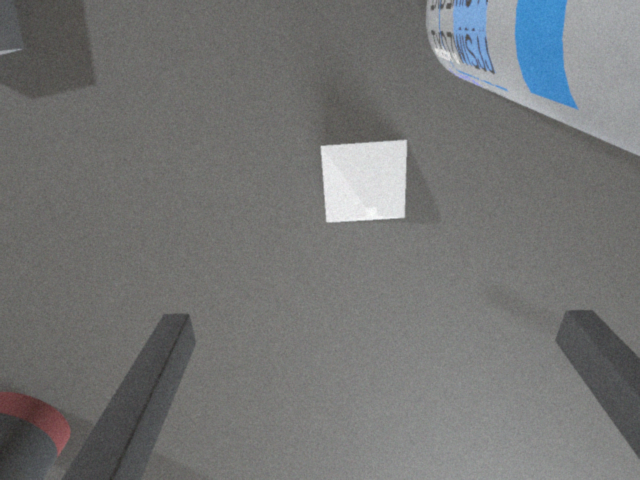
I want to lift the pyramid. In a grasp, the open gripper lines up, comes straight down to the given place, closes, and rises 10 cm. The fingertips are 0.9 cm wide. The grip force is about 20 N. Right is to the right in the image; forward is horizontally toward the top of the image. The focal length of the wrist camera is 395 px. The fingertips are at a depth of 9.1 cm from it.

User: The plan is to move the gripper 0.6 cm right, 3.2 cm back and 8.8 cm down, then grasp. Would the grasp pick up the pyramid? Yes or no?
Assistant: No

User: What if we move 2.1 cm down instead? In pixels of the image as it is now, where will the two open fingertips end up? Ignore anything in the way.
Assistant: [215, 276] and [519, 273]

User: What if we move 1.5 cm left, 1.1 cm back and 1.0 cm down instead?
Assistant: [155, 335] and [472, 333]

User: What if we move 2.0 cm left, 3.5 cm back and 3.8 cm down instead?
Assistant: [184, 329] and [419, 327]

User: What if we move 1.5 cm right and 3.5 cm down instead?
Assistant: [273, 251] and [549, 248]

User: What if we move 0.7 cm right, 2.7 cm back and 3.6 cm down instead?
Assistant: [255, 318] and [501, 315]
